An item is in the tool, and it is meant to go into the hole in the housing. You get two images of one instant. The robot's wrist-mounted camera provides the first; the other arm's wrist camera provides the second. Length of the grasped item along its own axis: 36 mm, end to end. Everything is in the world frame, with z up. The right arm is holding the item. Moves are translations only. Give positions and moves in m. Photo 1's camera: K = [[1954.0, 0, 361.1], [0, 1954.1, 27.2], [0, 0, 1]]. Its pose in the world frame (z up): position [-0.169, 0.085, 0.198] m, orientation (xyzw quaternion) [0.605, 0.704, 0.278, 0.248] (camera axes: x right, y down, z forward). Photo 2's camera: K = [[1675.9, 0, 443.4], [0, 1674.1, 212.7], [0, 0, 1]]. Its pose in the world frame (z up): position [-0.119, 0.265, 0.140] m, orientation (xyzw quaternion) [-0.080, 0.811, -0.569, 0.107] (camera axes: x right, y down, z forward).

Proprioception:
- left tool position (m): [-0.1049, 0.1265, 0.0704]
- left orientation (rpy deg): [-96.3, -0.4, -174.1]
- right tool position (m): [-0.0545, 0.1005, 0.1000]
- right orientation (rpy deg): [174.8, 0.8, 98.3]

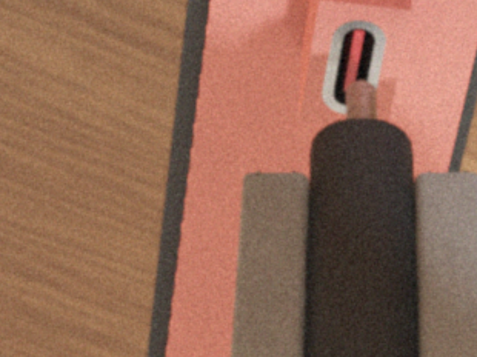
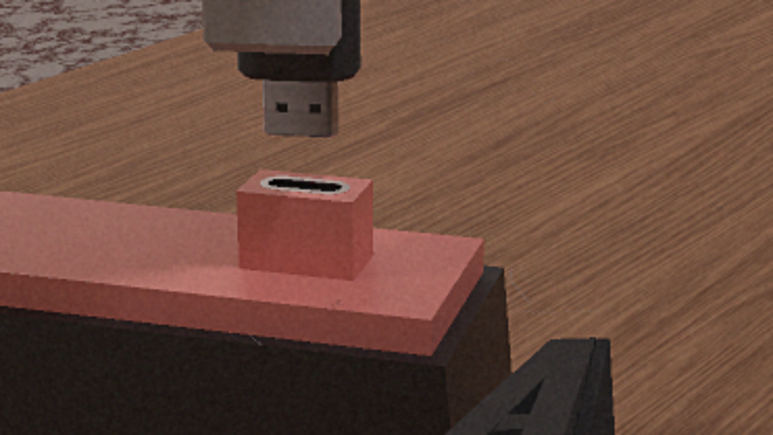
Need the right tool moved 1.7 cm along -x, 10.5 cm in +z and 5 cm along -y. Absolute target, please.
[-0.0715, 0.0505, 0.2050]
